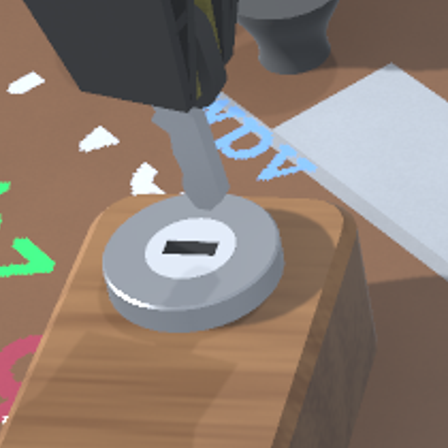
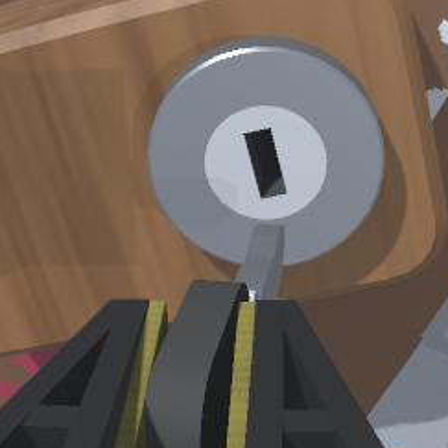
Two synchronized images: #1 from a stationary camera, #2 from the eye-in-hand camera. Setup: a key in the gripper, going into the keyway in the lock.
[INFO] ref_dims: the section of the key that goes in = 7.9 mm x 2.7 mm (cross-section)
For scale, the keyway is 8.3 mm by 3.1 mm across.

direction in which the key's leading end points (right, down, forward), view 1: [0.09, 0.70, 0.71]
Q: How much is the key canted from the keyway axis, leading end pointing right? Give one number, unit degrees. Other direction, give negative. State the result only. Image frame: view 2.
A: 7
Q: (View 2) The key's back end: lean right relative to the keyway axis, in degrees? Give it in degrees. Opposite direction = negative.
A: -7
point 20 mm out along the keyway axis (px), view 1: (167, 148)
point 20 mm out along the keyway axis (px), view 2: (259, 245)
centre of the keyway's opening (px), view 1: (190, 248)
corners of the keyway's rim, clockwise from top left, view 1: (167, 240), (219, 242), (214, 255), (161, 253)
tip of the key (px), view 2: (271, 234)
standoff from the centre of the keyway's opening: 9.5 mm
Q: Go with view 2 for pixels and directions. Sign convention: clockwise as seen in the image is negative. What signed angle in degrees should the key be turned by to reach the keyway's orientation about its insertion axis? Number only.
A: 13
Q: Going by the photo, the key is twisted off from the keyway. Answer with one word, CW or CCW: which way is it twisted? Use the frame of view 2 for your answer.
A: CW
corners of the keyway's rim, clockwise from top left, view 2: (243, 133), (270, 127), (287, 193), (260, 199)
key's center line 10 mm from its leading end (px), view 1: (191, 157)
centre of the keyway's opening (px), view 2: (265, 163)
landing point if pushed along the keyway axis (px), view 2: (273, 197)
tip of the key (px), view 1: (207, 202)
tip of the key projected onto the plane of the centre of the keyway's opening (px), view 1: (217, 249)
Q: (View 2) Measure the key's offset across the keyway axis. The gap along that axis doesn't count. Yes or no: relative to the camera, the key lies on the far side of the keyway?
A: Yes
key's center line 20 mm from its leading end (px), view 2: (237, 336)
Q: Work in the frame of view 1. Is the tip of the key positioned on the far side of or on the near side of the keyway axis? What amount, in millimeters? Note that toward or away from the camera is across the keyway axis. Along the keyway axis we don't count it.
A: 1.7 mm to the near side
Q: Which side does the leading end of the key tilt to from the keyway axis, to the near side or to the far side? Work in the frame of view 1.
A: far side
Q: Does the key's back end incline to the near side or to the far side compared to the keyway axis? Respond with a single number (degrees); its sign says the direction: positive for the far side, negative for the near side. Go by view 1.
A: -6
